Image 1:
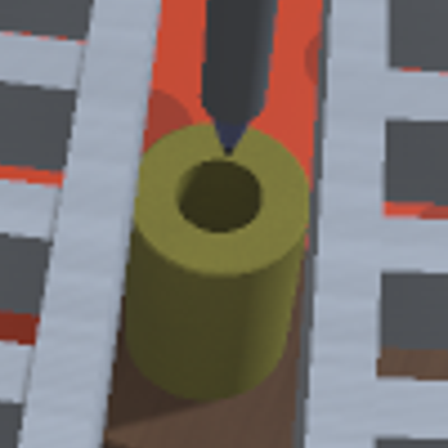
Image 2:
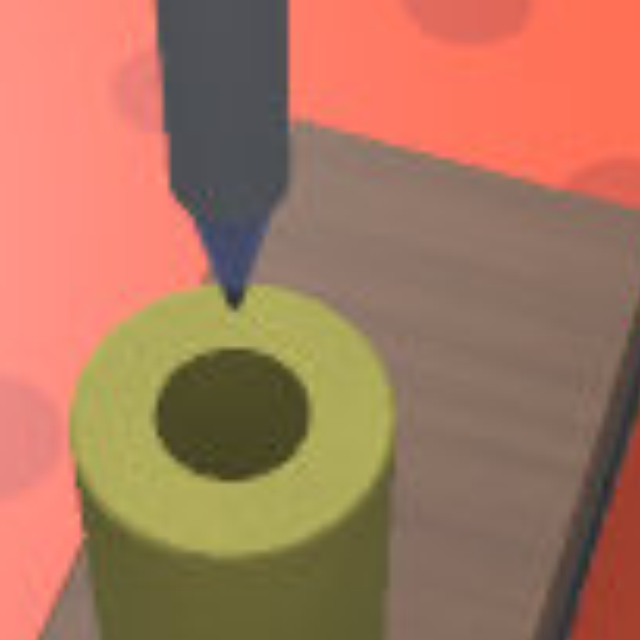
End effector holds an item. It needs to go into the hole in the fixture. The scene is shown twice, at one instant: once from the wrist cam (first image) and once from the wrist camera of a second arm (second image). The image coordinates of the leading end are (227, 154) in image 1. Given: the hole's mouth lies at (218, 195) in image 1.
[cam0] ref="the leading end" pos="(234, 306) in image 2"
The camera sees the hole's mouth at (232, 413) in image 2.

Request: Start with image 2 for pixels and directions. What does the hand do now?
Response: It's lined up and straight, so slide it straight in.
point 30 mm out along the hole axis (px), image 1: (230, 73)
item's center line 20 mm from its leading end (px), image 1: (236, 68)
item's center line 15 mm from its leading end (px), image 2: (228, 162)
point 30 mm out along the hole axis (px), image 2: (219, 136)
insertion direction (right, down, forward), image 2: [0.01, 0.62, 0.78]
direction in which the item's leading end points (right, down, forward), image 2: [0.01, 0.62, 0.78]
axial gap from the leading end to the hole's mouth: 11.9 mm
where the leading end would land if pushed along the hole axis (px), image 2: (239, 406)
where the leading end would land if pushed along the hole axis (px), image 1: (223, 199)
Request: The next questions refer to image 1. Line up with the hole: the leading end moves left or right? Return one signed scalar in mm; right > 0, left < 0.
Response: -0.6
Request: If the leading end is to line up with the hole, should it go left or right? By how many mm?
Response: 0.6 mm left
